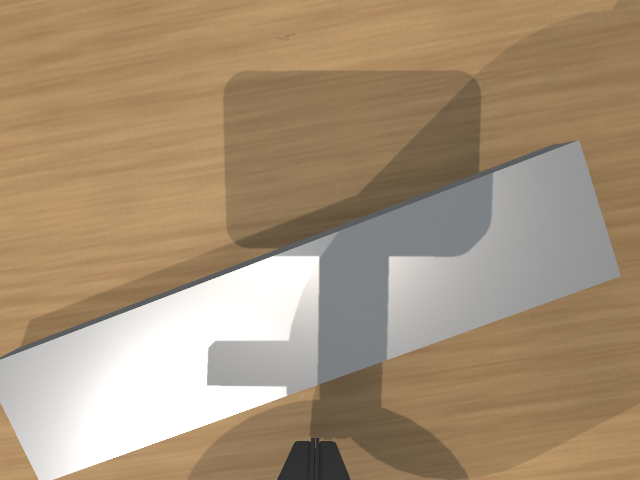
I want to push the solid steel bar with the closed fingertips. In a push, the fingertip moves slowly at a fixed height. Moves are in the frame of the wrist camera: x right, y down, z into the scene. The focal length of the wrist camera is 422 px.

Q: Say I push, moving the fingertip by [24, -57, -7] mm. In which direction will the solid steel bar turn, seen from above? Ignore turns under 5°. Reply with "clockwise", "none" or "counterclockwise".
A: counterclockwise
